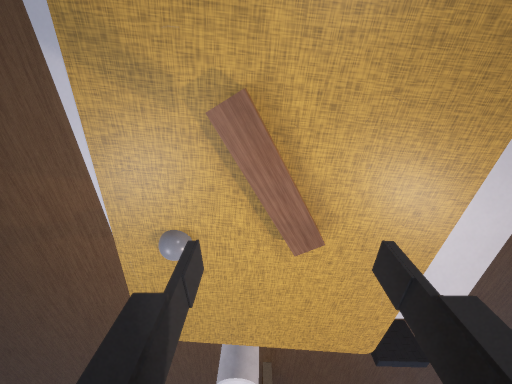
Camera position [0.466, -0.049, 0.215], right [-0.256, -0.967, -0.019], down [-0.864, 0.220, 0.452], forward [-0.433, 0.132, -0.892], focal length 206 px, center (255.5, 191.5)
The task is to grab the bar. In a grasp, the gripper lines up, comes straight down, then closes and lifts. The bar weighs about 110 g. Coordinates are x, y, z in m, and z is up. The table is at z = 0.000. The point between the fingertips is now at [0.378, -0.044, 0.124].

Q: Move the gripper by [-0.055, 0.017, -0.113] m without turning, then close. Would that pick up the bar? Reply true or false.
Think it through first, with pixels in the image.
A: Open fingertips: [229, 223] and [314, 223]
Their height above the table: 0.012 m
Way in: a finger hits the bar at [317, 229].
Answer: false

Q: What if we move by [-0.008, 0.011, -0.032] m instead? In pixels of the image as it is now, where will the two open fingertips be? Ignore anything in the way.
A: [202, 233] and [338, 234]

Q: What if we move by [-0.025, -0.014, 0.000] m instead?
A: [236, 279] and [399, 281]

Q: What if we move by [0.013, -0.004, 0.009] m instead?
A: [195, 247] and [392, 248]

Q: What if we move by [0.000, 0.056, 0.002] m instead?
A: [115, 273] and [280, 275]

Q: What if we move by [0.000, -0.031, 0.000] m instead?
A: [253, 244] and [435, 245]

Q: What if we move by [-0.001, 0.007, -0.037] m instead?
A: [206, 222] and [342, 222]

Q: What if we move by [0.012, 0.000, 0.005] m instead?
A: [191, 244] and [380, 245]
